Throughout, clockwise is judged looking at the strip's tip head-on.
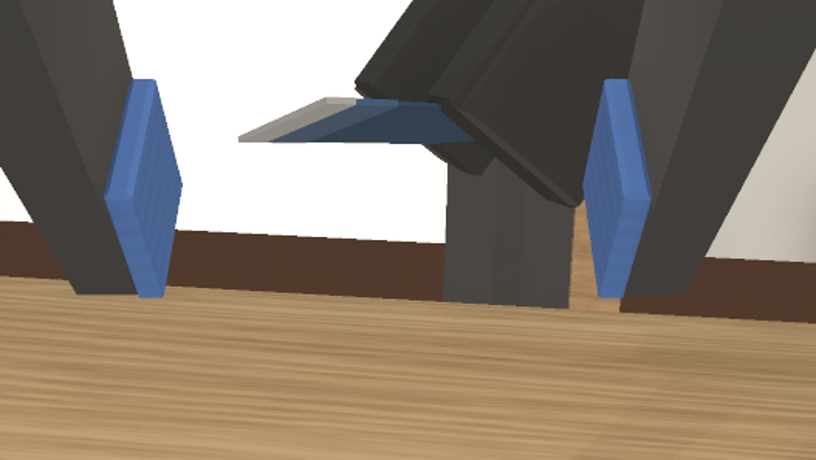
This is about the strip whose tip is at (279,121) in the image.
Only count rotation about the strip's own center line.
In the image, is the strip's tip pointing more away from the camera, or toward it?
Toward
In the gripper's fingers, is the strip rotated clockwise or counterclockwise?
Counterclockwise
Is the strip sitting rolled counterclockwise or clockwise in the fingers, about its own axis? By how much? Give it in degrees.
Counterclockwise, 19 degrees
